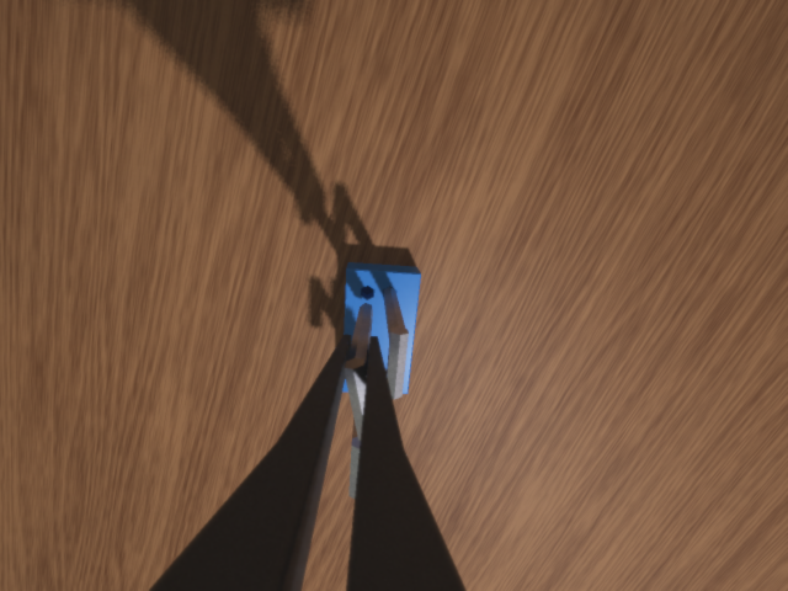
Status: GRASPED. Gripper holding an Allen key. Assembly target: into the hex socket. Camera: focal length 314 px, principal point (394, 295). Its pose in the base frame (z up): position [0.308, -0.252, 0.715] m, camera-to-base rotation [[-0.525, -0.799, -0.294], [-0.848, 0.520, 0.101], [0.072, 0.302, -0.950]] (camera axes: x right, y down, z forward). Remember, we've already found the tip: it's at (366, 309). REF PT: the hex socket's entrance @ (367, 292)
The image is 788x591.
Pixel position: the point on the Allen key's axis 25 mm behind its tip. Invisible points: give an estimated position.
(363, 326)
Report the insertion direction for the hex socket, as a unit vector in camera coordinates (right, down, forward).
[-0.07, -0.30, 0.95]
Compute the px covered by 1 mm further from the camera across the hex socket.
1.7
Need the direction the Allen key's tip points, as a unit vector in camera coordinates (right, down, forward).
[-0.04, -0.27, 0.96]
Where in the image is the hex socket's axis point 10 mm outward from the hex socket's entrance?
(367, 298)
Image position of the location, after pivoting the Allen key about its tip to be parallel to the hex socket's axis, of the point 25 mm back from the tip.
(365, 327)
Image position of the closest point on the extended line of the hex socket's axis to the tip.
(367, 297)
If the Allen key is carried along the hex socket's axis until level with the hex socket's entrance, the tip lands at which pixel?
(366, 303)
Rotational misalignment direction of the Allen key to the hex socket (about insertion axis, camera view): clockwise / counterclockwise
counterclockwise
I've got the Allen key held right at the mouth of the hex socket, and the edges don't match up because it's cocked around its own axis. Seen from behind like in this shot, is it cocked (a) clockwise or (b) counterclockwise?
b
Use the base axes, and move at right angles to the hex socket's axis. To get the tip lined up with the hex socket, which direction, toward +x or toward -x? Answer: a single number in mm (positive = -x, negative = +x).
-5.1
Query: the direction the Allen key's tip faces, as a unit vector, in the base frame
[-0.05, -0.01, -1.00]
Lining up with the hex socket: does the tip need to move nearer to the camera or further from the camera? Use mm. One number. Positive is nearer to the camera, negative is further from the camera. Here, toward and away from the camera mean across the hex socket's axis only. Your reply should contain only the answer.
6.3
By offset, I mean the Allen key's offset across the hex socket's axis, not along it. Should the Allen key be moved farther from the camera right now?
No
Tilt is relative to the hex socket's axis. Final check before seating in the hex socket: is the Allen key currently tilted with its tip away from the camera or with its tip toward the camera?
It is tilted with its tip 2.0° away from the camera.
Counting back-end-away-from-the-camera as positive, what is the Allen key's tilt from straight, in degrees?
-2.0 degrees
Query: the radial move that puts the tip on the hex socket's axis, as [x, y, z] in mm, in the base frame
[5.1, -3.8, 0.0]
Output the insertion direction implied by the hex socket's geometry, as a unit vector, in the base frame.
[0.00, 0.00, -1.00]
